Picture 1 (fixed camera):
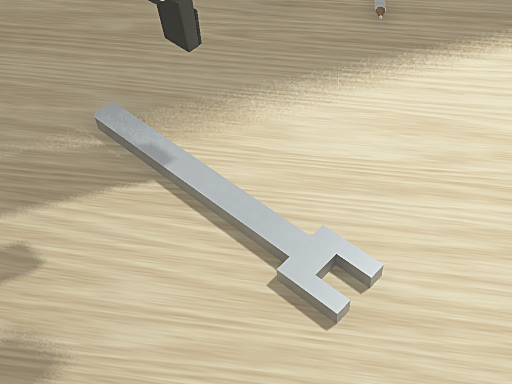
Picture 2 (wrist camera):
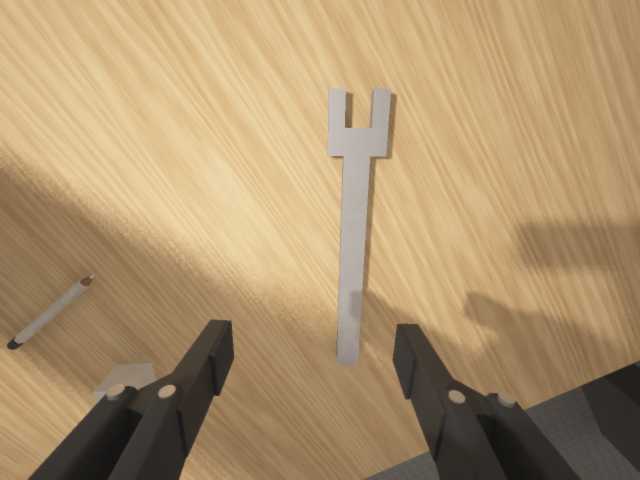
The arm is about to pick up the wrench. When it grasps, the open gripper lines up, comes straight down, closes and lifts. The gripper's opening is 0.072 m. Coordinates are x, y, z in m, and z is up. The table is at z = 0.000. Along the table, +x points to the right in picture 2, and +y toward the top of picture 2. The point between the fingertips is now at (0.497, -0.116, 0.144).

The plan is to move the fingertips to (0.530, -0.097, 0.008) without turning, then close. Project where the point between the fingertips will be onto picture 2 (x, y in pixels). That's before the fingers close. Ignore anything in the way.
(355, 222)

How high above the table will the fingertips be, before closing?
0.008 m

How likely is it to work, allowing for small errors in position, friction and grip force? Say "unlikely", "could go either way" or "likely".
likely
